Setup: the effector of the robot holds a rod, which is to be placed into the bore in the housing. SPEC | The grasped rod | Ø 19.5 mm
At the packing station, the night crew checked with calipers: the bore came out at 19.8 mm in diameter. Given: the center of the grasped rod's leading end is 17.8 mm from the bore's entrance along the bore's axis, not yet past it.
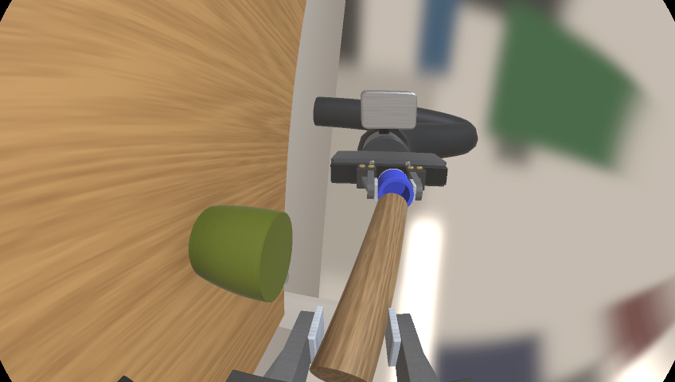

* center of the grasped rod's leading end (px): [392, 207]
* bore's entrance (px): [395, 195]
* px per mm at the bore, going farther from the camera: 1.4
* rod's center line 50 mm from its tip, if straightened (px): [399, 251]
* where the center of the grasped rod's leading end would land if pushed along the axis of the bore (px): [390, 197]
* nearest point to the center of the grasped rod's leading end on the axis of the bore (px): [398, 205]
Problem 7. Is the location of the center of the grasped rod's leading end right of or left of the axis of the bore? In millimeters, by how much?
left, 4.1 mm
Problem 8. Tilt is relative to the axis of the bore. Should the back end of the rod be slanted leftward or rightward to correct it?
It should be slanted rightward.
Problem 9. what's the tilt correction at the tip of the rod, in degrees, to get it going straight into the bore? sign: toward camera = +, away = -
-5°
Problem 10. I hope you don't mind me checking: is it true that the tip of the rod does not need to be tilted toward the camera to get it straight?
Yes
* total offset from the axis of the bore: 4.2 mm
